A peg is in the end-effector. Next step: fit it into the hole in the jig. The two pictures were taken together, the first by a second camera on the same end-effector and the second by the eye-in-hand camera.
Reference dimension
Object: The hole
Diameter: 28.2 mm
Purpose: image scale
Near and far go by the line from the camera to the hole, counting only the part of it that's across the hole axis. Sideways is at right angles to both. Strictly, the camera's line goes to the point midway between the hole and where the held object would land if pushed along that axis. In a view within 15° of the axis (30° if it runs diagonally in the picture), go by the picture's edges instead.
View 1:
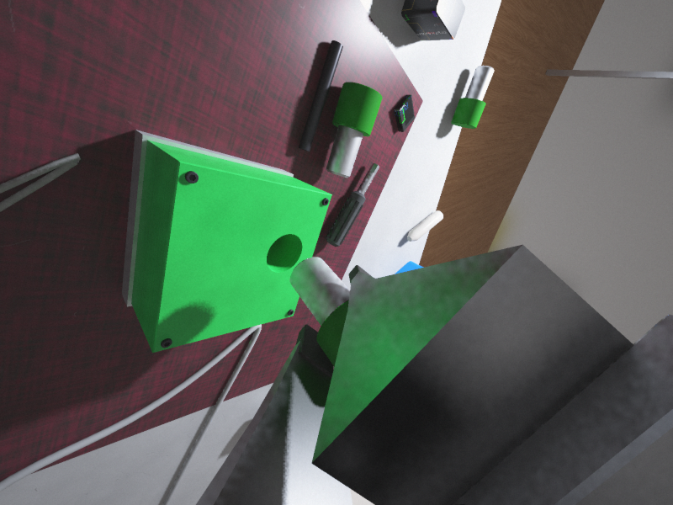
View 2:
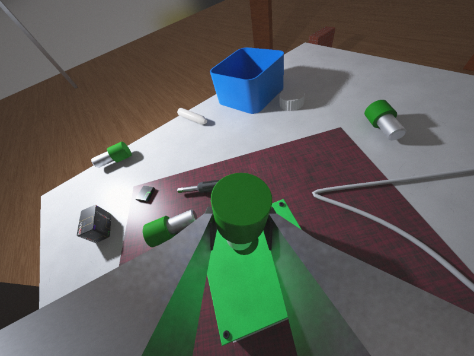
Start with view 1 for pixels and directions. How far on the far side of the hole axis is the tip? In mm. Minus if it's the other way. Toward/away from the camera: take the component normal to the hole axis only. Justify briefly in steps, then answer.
View 1: tip at (305, 270), hole at (285, 253)
View 2: tip at (239, 237), hole at (244, 240)
Let g be the gap along the axis, d the offset away from view 1's camera, and s the offset downward in view 1
s ≈ 0.7 mm
In view 1 it looks 15.3 mm out along the axis: 0.71 g + 0.7 d = 15.3
In view 2 it looks -2.8 mm across the axis (right is positive): 0.59 d + 0.81 s = -2.8
Solving: g = 27.2 mm, d = -5.7 mm
So: -5.7
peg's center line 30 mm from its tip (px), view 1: (335, 307)
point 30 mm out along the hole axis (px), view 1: (314, 275)
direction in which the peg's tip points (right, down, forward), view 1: [-0.57, -0.59, 0.57]
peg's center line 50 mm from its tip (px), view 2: (240, 212)
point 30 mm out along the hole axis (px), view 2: (239, 229)
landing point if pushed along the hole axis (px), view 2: (244, 246)
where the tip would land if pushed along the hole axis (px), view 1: (279, 250)
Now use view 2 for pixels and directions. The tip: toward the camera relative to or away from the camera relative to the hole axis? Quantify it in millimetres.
toward, 5.1 mm
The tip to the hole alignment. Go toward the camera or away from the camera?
away
